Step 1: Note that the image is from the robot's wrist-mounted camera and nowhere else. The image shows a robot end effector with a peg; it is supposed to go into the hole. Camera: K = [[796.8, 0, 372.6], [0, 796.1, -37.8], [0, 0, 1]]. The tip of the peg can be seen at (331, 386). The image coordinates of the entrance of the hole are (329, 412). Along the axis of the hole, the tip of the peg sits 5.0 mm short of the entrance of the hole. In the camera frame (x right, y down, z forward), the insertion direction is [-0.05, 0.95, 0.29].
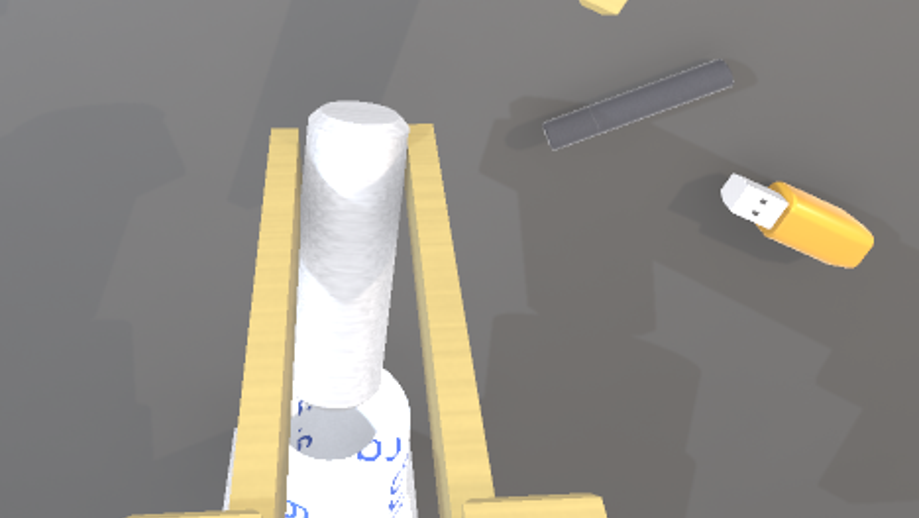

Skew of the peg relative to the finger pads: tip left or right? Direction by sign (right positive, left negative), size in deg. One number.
-7
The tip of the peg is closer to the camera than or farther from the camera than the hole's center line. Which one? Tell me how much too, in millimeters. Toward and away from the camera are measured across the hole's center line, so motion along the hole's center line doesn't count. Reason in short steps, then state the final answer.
Tip at (331, 386), hole at (329, 412)
Gap along the axis ≈ 5.0 mm
Pushed straight in, it lands at (330, 407)
Its miss has a component of 5.4 px farther from the camera
Scale that way ≈ 4.37 px/mm
Offset = 5.4 / 4.37 = 1.2 mm
Answer: farther, 1.2 mm
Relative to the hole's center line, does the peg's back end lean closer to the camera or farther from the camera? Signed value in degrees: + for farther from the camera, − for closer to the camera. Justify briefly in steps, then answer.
Tip at (331, 386)
50 mm back along its center line: (358, 129)
If it were straight, that would be at (339, 152)
The difference has a component of 29.0 px farther from the camera
At about 2.87 px/mm, that's 29.0 / 2.87 = 10.1 mm
Its back end leans asin(10.1 / 50) = 12° that way, so its tip points closer to the camera
Answer: 12
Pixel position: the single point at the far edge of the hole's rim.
(331, 373)
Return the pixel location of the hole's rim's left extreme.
(279, 411)
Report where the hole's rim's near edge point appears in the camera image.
(328, 456)
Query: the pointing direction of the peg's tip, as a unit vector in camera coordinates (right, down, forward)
[-0.11, 0.99, 0.09]
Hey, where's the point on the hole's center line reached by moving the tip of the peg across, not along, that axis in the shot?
(330, 391)
